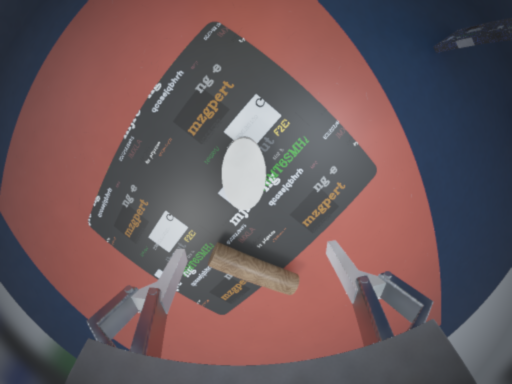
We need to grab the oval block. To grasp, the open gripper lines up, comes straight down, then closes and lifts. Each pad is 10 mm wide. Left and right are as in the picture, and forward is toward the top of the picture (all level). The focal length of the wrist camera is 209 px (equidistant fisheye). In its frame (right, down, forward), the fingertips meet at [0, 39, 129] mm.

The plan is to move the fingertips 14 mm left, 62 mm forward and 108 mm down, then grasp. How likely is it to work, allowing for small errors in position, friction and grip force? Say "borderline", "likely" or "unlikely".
borderline
